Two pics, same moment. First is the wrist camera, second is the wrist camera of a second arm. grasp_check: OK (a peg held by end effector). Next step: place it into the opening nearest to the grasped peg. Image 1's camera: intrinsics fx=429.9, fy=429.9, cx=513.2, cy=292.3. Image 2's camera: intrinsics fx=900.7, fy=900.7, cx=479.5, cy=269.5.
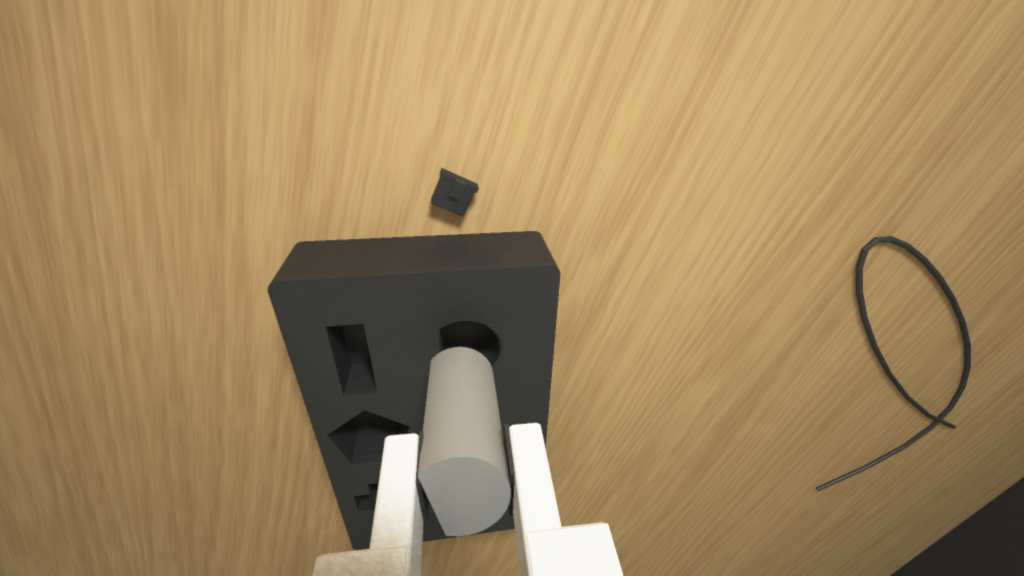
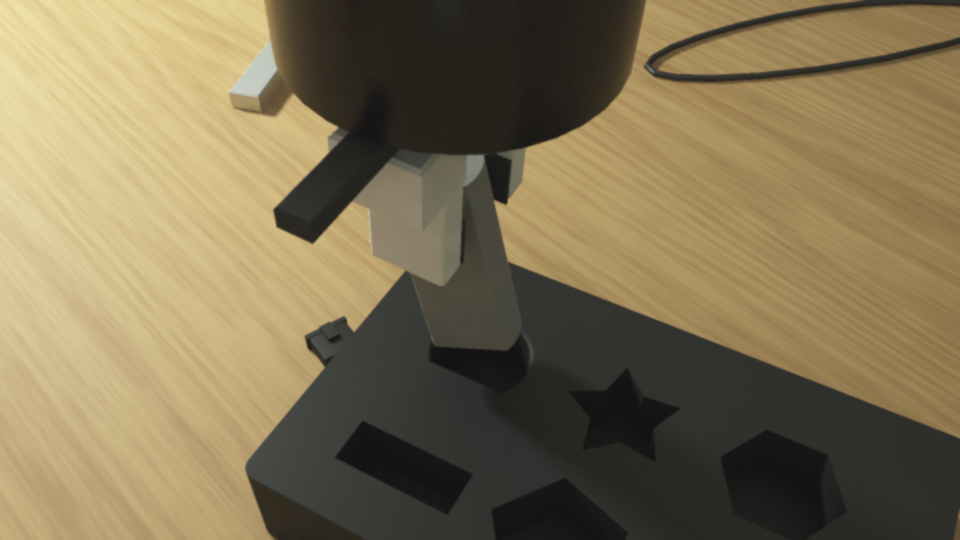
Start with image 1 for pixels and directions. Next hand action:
Tilt the peg's back end 11° away from the camera, pivoting on its tip. Turn it 15° clockwise, as seen from its back end. Shift the peg 3.0 mm right. Then guide it straight in.
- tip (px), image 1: [459, 377]
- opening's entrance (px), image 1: [464, 352]
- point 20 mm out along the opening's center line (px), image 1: [467, 384]
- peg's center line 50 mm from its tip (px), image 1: [459, 467]
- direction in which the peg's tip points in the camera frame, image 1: [-0.12, -0.34, 0.93]
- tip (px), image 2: [476, 329]
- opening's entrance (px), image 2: [481, 353]
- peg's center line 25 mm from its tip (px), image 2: [460, 269]
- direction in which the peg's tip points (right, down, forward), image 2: [0.19, 0.72, 0.67]
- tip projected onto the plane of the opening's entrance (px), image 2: [476, 360]
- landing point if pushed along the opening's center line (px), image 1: [457, 353]
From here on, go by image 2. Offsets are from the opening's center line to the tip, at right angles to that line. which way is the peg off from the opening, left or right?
left
